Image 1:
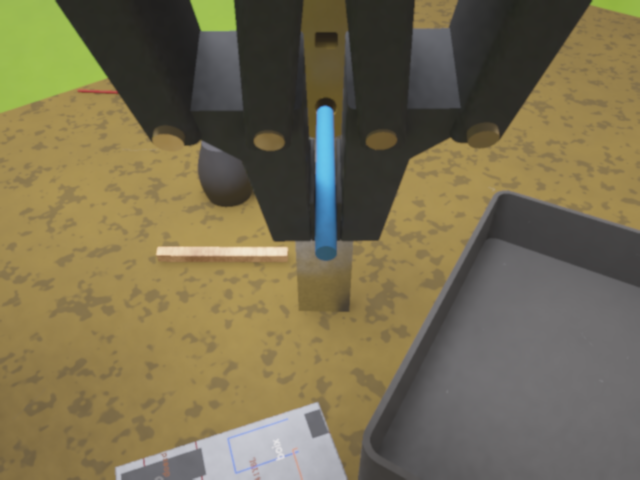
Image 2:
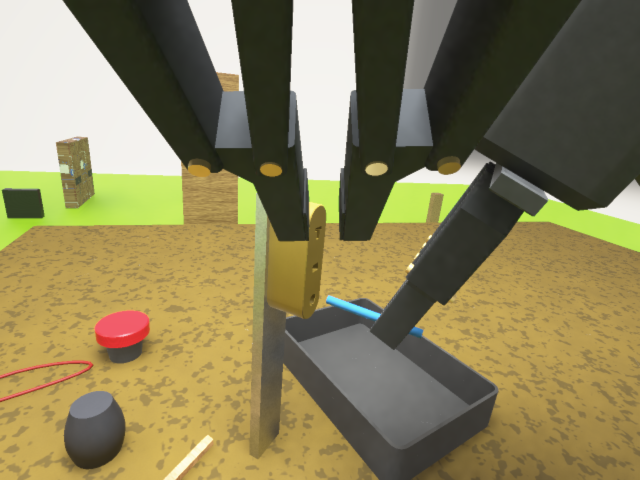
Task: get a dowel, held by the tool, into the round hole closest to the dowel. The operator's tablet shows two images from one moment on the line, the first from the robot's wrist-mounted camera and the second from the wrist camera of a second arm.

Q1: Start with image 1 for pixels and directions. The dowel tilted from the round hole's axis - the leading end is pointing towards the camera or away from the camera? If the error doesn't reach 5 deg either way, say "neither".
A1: neither
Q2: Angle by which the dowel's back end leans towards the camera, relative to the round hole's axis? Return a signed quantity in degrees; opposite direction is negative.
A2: -3
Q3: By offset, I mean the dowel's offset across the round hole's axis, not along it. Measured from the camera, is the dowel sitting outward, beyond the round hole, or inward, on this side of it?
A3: Inward
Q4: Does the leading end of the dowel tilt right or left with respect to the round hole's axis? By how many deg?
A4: Left, 2 deg
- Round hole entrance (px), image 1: [325, 107]
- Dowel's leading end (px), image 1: [325, 113]
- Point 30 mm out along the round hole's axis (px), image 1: [322, 164]
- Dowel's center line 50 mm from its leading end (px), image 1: [326, 241]
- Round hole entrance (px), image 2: [312, 299]
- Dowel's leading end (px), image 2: [327, 299]
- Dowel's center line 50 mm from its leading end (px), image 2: [415, 331]
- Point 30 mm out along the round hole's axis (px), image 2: [360, 315]
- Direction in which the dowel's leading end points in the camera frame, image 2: [-0.89, -0.27, 0.37]
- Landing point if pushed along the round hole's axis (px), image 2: [312, 294]
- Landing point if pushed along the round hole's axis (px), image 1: [326, 97]
